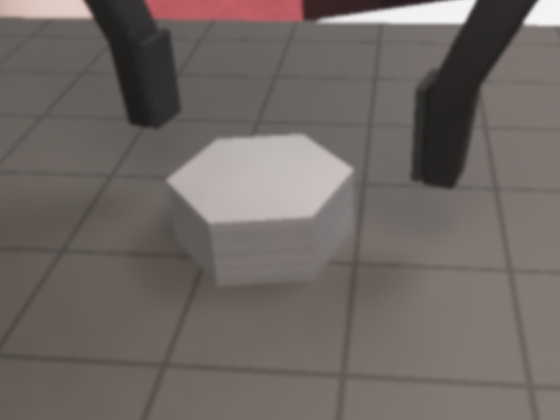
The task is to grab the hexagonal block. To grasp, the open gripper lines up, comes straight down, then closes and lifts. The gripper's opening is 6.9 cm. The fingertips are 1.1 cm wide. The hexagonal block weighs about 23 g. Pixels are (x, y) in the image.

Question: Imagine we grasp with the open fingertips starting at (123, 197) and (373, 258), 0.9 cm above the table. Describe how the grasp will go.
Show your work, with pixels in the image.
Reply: Way in: clear.
The fingers overlap it by 0.9 cm from their tips.
Width at the pads: 3.9 cm
Once gripped, the pads press on it head-on.
Weight: about 23 g
Center of mass: (263, 205), 1.1 cm horizontally from the middle of where it's gripped
The pads can hold that.
Answer: It's held firmly, and lifts cleanly.
